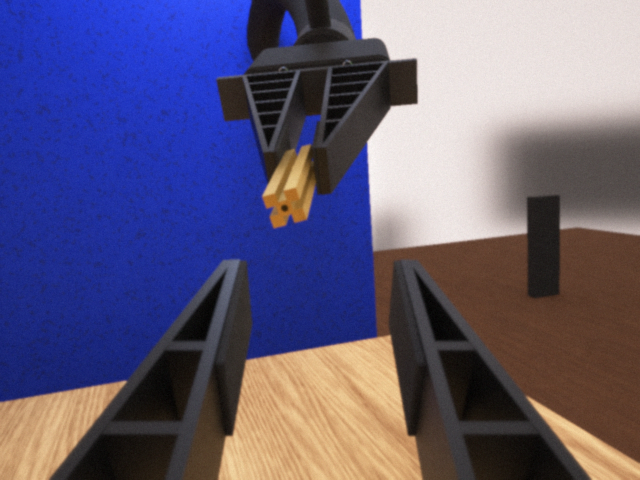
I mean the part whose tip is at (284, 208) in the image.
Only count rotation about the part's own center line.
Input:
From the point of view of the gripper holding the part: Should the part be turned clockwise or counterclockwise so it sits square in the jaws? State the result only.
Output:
counterclockwise
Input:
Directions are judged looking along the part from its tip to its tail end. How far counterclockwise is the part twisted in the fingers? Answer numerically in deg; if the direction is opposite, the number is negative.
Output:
12
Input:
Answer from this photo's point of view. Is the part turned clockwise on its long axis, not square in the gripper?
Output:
no
